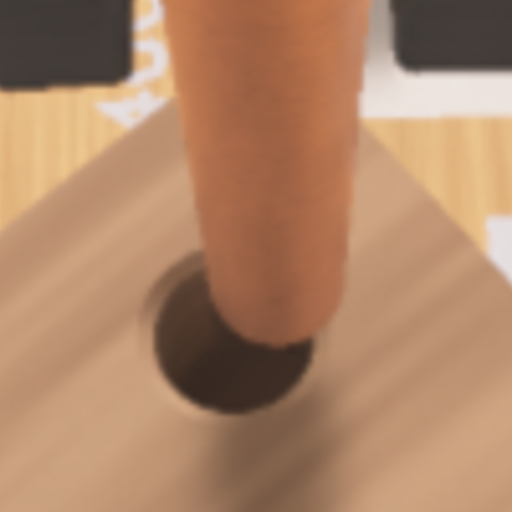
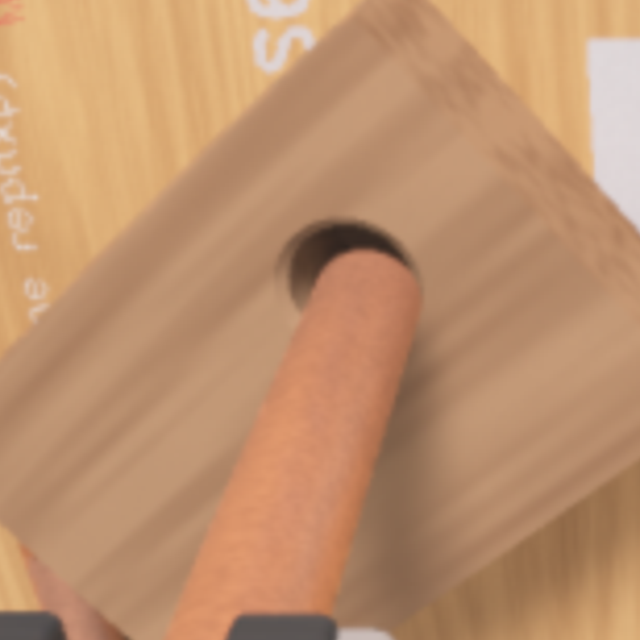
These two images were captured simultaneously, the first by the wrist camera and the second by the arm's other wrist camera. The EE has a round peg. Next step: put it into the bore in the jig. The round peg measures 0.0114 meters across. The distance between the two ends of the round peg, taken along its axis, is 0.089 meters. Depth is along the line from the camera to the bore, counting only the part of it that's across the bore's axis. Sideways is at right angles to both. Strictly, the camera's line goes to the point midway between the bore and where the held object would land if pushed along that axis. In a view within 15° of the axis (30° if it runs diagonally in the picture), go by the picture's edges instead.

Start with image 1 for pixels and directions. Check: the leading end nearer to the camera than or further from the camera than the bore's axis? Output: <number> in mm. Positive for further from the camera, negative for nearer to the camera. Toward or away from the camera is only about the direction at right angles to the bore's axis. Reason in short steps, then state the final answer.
Image 1: leading end at [277, 280], bore at [233, 332]
Image 2: leading end at [368, 299], bore at [347, 289]
Let g be the gap along the axis, d the offset away from image 1's camera, and s the offset to the right in image 1
s ≈ 4.3 mm
In image 1 it looks 3.8 mm out along the axis: 0.32 g + 0.95 d - 0.04 s = 3.8
In image 2 it looks 0.0 mm out along the axis: 0.47 g - 0.71 d - 0.52 s = 0.0
Solving: g = 7.3 mm, d = 1.7 mm
=> +1.7
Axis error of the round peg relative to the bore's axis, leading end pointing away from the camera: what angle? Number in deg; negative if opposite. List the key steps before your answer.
If it were straight, the round peg would be seen about 20° from end-on
It's seen about 17° from end-on
Its tail end leans 20 - 17 = 3° nearer to the camera, so its leading end points further from the camera
=> +3
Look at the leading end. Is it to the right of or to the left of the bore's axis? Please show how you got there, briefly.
Leading end at [277, 280], bore at [233, 332]
Gap along the axis ≈ 7.3 mm
Pushed straight in, it lands at [279, 308]
Its miss has a component of 48.9 px to the right
Scale that way ≈ 11.34 px/mm
Offset = 48.9 / 11.34 = 4.3 mm
=> Right
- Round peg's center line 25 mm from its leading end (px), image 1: [273, 179]
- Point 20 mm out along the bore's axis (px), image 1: [219, 252]
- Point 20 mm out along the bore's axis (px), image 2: [304, 375]
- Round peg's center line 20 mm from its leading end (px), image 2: [330, 401]
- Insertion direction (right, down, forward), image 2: [0.03, -0.51, 0.86]
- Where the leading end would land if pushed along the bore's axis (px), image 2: [381, 271]
